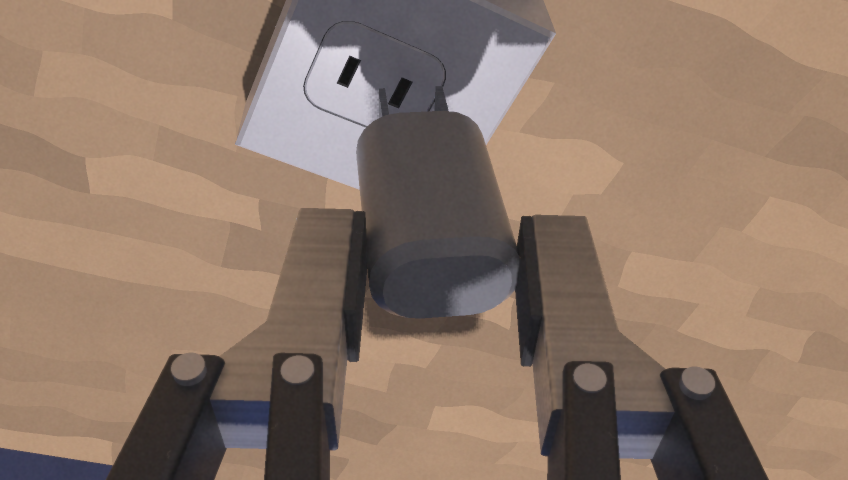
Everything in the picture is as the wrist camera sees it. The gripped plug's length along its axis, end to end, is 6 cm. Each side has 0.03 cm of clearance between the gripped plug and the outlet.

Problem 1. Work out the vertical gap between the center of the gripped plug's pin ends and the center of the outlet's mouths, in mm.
4.3
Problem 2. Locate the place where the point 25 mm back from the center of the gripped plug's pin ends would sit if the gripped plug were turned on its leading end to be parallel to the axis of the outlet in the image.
[413, 161]
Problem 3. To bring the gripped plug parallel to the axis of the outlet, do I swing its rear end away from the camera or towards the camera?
Towards
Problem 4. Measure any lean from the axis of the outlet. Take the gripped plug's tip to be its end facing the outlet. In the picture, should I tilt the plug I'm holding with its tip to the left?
No
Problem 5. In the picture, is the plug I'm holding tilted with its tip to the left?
Yes
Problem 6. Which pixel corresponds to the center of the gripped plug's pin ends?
[409, 98]
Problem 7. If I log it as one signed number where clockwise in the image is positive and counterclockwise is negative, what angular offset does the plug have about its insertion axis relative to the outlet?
-24.9°
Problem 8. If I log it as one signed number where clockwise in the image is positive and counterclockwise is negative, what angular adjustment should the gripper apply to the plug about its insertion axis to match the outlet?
24.9°
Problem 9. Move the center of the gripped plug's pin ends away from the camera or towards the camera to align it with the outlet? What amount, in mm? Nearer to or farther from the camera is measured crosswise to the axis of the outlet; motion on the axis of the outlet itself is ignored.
1.7 mm towards
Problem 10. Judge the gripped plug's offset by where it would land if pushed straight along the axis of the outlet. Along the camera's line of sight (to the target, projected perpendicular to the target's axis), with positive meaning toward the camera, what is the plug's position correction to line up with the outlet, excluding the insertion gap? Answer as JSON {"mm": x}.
{"mm": 1.7}
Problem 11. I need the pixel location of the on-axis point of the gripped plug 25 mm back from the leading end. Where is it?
[423, 165]
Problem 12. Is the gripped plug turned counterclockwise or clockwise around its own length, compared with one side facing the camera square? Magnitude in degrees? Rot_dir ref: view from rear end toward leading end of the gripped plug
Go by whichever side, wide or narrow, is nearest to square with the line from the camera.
10.4° clockwise
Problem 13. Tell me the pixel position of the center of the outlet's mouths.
[374, 82]
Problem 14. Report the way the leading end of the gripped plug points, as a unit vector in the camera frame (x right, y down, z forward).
[-0.12, -0.67, 0.74]
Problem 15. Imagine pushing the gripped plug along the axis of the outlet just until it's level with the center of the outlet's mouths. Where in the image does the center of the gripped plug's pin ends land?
[409, 88]
